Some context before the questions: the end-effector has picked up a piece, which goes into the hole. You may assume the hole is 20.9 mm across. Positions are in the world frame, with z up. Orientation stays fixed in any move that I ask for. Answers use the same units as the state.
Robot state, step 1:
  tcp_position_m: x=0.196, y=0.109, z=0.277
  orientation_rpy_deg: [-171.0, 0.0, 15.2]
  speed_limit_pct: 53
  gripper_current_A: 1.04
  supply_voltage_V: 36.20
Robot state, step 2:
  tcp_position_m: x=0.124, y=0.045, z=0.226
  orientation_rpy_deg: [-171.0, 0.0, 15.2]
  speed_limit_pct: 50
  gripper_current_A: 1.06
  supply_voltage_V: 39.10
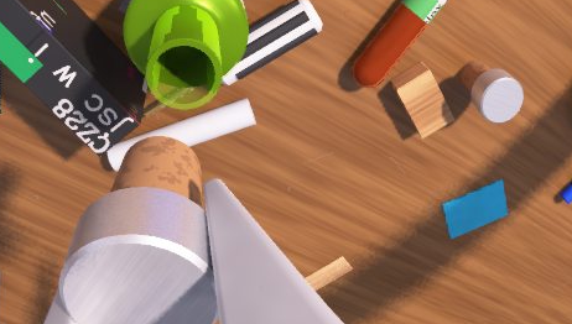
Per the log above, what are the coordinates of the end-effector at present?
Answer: x=0.124, y=0.045, z=0.226

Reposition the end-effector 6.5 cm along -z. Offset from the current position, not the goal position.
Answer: x=0.000, y=0.000, z=-0.065

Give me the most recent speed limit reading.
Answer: 50%
